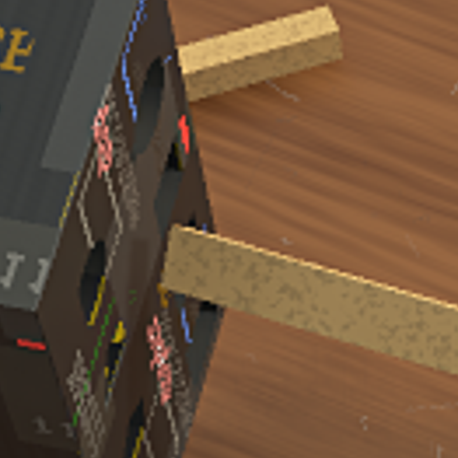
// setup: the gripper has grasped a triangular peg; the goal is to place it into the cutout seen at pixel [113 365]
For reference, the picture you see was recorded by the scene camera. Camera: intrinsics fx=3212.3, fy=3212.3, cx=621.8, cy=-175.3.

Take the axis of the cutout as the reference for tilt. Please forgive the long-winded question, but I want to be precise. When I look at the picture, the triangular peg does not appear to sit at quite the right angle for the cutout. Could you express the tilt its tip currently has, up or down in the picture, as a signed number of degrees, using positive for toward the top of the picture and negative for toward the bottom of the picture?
+6°
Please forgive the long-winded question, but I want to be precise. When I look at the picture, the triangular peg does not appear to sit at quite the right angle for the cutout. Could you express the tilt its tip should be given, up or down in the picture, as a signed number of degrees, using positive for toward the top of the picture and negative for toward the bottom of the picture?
-6°
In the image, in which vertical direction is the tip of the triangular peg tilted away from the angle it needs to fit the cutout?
Up
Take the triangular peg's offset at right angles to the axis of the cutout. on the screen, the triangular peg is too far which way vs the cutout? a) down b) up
b
